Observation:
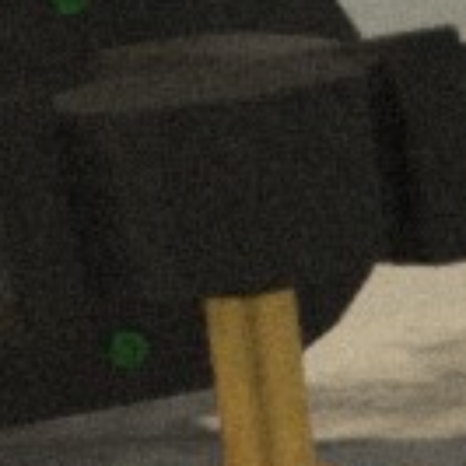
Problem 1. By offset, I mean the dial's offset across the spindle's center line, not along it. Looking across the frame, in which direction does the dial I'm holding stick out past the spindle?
To the left.
